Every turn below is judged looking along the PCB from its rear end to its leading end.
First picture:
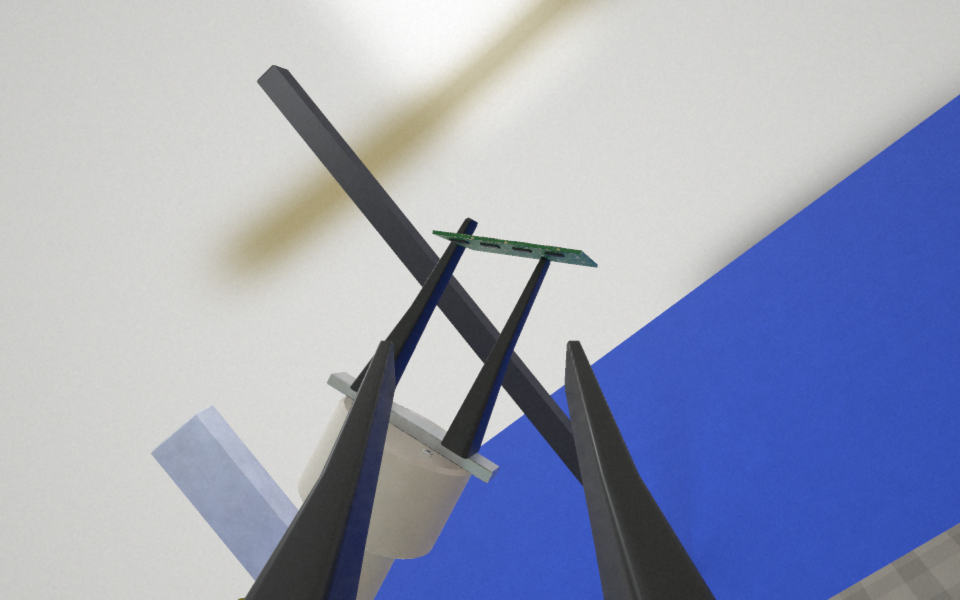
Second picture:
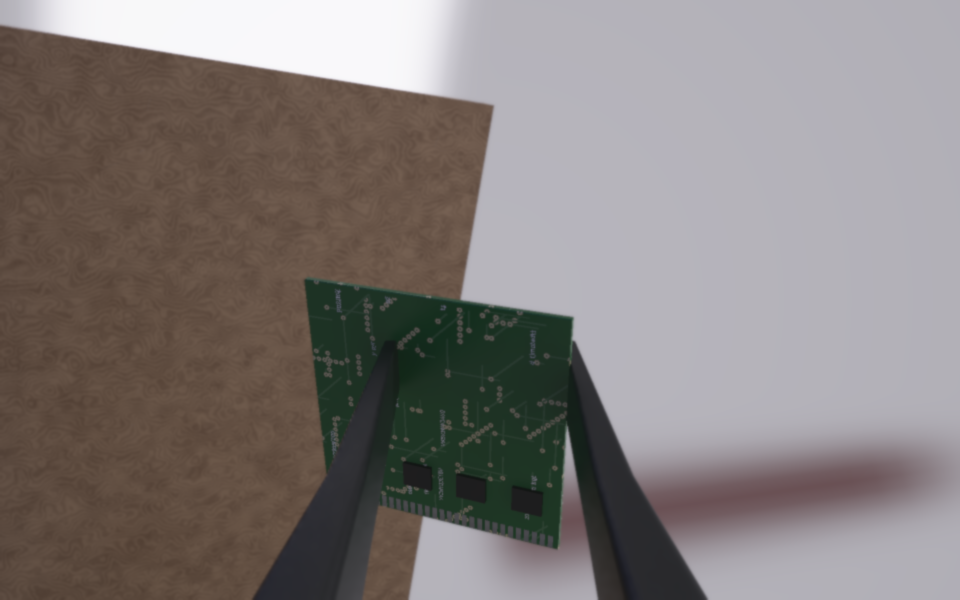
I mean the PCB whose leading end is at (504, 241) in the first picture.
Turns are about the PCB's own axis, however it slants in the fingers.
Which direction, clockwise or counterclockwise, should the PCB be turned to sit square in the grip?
counterclockwise
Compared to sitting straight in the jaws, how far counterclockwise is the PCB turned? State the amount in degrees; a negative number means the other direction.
-19
